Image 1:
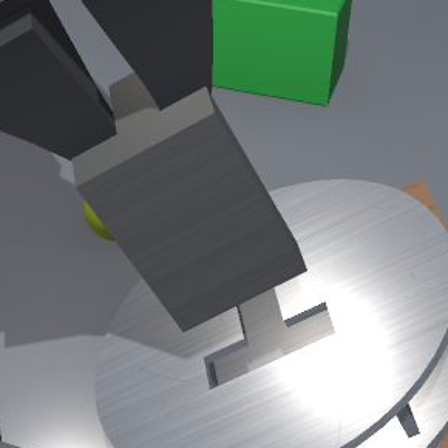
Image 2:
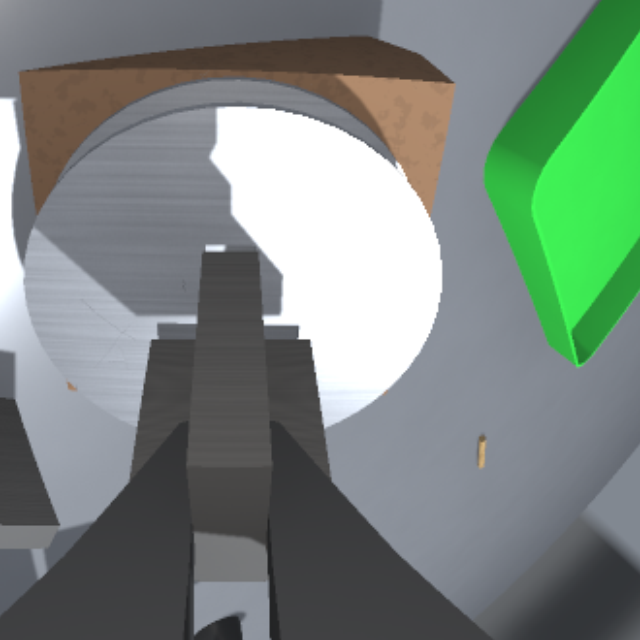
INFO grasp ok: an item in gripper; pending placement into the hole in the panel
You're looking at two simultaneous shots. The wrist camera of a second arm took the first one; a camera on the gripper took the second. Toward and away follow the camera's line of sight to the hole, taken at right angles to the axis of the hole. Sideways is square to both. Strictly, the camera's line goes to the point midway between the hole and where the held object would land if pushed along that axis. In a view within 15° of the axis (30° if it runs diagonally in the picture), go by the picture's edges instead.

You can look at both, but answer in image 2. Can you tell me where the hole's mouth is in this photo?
(228, 307)
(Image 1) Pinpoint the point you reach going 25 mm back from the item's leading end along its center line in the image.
(188, 192)
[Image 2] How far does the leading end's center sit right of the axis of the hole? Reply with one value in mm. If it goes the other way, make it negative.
0
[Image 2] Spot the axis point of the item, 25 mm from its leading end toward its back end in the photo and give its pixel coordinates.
(230, 407)
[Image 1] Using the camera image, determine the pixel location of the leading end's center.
(232, 260)
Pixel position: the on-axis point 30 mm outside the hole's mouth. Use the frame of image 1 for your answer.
(210, 238)
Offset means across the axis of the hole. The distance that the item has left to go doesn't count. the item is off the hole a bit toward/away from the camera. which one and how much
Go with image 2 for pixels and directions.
toward, 8 mm
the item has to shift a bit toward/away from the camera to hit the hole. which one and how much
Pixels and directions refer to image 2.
away, 8 mm
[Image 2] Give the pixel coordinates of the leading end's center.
(230, 320)
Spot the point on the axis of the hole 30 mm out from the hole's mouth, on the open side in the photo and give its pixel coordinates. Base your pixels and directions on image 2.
(229, 398)
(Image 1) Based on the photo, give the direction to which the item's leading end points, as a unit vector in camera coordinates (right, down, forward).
[0.44, 0.63, 0.64]
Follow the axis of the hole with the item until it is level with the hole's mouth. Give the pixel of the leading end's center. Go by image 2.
(230, 280)
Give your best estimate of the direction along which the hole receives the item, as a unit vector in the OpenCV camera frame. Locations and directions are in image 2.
[-0.02, -0.51, 0.86]
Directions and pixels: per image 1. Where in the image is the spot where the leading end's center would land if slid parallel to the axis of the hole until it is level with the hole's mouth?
(255, 296)
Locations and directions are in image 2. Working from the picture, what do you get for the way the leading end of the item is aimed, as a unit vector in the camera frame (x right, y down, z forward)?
[-0.01, -0.51, 0.86]
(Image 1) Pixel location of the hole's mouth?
(260, 316)
